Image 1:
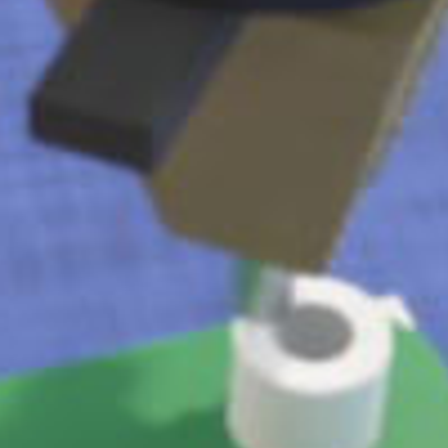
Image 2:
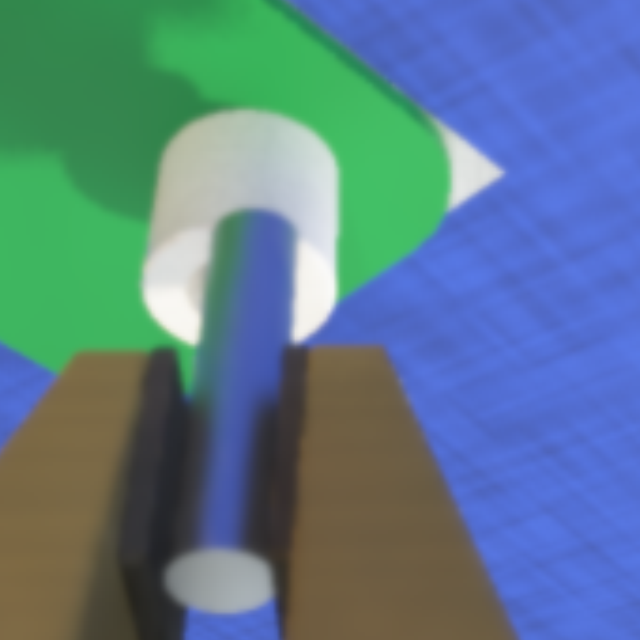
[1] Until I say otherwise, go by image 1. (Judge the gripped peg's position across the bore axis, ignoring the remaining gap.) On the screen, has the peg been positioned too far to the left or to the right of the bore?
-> It has been positioned too far to the left.

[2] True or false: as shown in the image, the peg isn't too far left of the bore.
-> False

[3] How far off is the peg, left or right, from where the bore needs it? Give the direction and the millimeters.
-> 6.0 mm left

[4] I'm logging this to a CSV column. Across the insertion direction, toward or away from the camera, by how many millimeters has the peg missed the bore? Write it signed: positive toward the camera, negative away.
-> -4.0

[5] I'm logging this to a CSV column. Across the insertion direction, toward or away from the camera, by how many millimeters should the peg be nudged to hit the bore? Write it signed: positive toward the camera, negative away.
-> 4.0

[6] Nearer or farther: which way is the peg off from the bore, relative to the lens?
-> Farther
